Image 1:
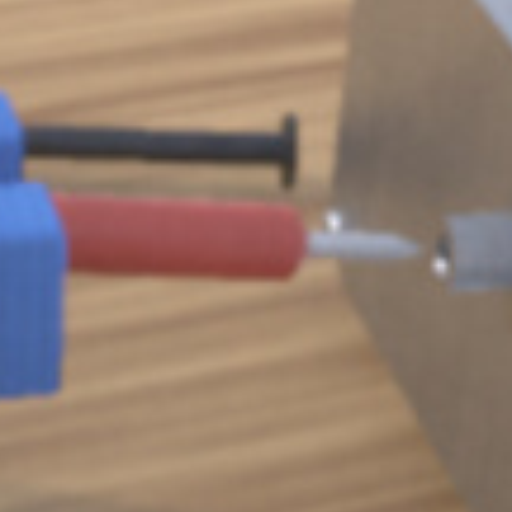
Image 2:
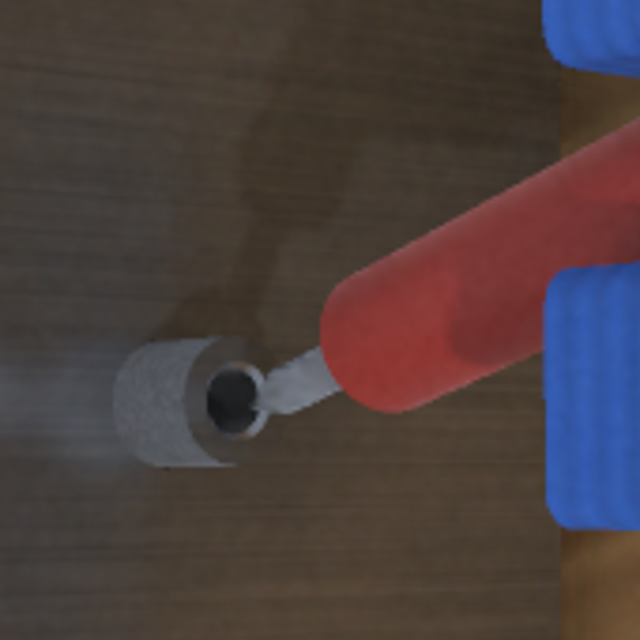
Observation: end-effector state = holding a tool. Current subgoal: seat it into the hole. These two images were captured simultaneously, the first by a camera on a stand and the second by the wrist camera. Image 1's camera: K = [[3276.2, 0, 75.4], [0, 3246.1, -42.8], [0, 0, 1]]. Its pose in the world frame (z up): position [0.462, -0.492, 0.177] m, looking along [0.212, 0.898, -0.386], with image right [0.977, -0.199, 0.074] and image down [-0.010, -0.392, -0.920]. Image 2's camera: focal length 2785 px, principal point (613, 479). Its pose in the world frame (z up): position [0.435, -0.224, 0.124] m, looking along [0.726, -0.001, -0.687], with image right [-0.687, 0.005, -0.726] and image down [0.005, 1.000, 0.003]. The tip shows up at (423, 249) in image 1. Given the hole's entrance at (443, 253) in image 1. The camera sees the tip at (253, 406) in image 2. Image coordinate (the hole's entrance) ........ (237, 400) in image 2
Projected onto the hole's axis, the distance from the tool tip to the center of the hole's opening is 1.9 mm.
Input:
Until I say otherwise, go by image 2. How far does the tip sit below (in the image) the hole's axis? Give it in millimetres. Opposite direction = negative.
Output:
0.3
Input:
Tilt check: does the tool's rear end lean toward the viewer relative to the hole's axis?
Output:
Yes
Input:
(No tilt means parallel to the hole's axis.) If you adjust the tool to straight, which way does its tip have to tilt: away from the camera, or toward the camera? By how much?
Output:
Toward the camera, 9.7 degrees
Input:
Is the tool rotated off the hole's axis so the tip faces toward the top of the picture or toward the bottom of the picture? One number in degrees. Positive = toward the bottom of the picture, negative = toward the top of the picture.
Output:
11.4
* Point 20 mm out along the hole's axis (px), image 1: (240, 259)
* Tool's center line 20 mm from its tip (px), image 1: (240, 241)
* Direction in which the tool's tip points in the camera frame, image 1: [0.89, 0.08, 0.44]
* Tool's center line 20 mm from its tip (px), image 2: (429, 318)
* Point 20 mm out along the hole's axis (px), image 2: (471, 391)
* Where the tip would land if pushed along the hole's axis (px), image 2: (232, 406)
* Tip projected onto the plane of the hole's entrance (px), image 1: (442, 248)
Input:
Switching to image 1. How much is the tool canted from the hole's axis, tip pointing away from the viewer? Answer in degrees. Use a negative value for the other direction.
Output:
14.4
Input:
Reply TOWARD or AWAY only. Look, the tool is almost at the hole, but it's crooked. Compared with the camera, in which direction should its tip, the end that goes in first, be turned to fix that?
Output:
TOWARD
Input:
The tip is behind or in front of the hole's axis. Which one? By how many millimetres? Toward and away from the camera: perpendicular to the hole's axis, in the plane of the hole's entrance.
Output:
0.1 mm behind
